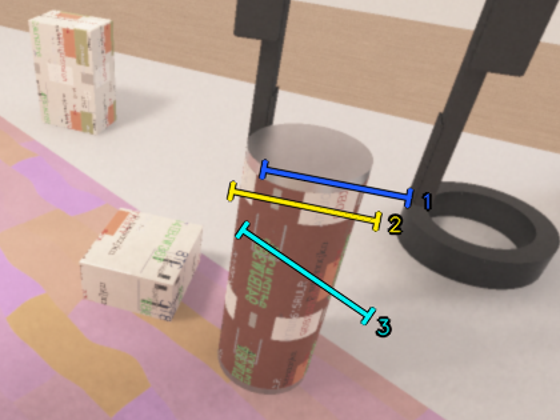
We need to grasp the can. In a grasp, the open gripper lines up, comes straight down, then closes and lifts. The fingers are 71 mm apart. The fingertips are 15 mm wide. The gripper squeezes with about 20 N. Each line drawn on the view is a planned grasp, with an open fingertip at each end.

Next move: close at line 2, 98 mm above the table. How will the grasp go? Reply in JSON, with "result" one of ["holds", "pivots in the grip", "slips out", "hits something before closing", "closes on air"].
{"result": "holds"}
